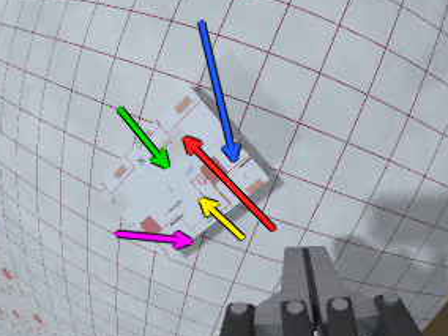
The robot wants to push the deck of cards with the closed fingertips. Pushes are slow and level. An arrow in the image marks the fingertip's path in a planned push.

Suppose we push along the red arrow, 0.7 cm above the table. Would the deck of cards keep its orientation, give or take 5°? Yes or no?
No
